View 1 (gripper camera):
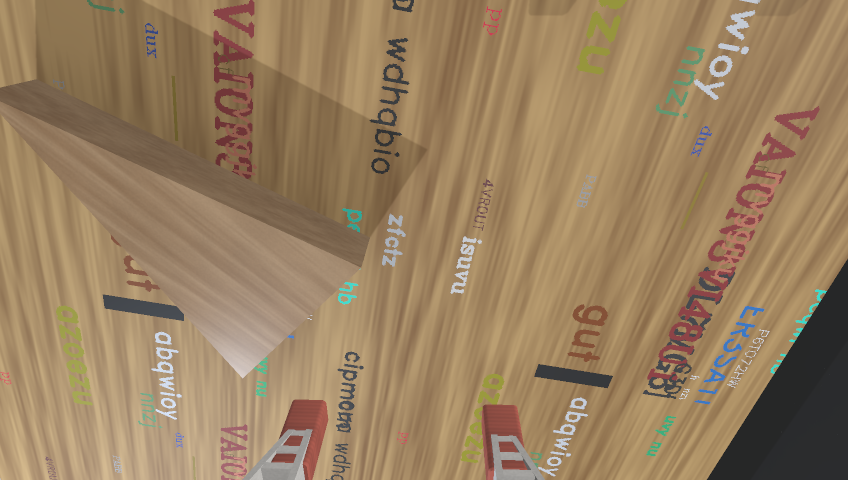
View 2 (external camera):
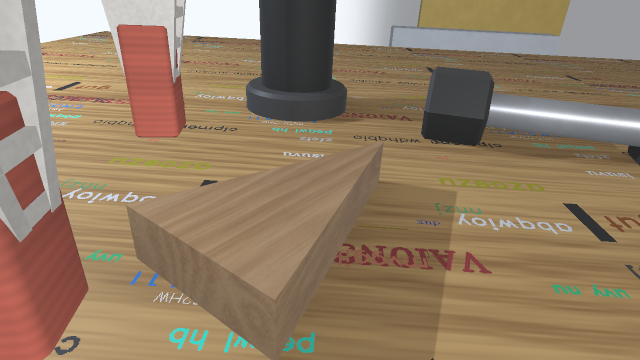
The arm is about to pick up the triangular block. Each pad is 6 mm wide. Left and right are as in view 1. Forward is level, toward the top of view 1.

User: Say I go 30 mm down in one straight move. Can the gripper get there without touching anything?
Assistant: Yes
